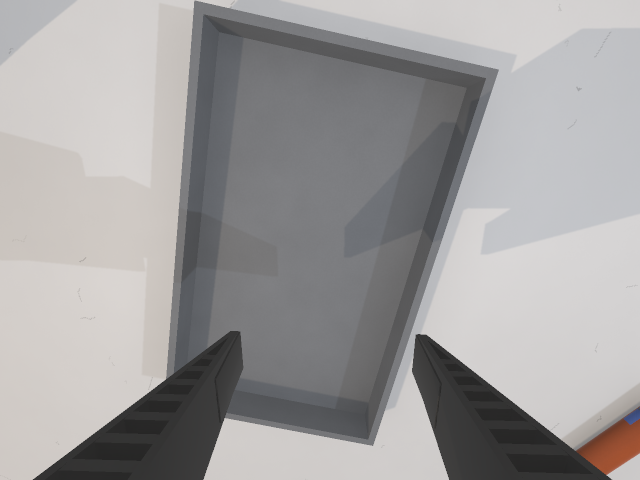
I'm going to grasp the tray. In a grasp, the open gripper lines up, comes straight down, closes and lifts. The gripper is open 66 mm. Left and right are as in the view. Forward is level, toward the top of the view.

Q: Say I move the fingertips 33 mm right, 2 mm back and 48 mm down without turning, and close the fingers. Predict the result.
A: It's held firmly, and lifts cleanly.

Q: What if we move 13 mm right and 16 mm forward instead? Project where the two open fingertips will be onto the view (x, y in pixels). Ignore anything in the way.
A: (272, 313) and (452, 316)

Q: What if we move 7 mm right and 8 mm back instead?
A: (260, 367) and (429, 370)
